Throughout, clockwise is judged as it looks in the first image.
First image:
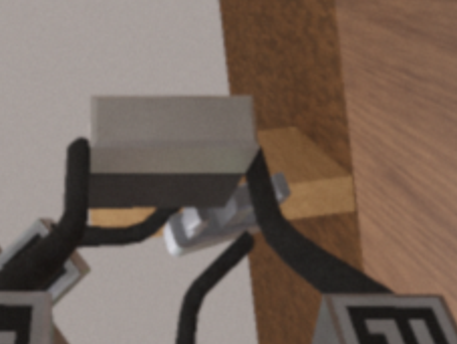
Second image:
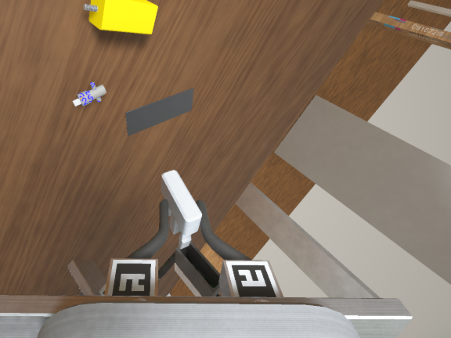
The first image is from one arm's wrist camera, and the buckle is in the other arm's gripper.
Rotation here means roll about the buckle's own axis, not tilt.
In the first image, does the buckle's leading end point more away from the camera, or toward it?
Toward
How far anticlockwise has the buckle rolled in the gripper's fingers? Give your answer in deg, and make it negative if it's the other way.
-23.9
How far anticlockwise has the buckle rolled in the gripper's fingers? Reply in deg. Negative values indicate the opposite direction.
-23.9
